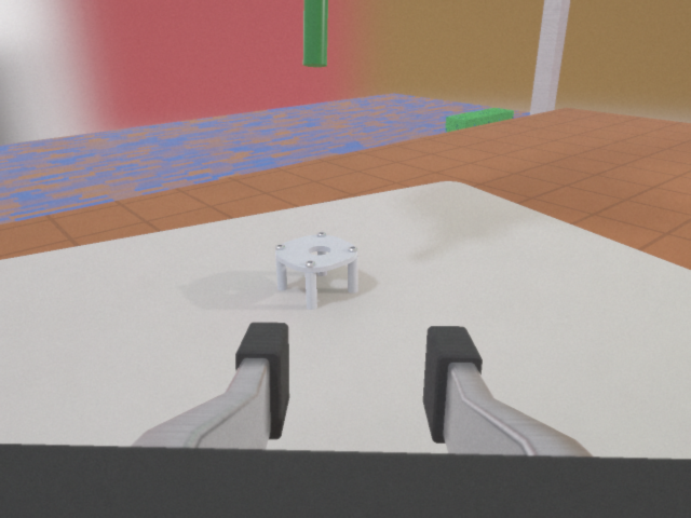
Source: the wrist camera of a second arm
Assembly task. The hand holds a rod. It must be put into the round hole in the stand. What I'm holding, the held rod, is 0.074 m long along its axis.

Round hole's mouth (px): (319, 250)
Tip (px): (315, 65)
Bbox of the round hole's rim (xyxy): [307, 245, 331, 255]
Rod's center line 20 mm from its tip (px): (315, 13)
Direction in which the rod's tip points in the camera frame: [-0.03, 0.98, 0.19]
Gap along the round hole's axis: 84 mm
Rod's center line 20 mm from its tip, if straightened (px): (313, 11)
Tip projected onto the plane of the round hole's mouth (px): (320, 253)
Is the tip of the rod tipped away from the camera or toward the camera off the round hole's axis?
Toward
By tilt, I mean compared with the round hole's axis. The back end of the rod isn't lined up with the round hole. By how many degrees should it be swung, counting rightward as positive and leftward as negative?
-3°
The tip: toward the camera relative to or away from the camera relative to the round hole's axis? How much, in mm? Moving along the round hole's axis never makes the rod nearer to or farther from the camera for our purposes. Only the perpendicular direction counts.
Toward, 3 mm
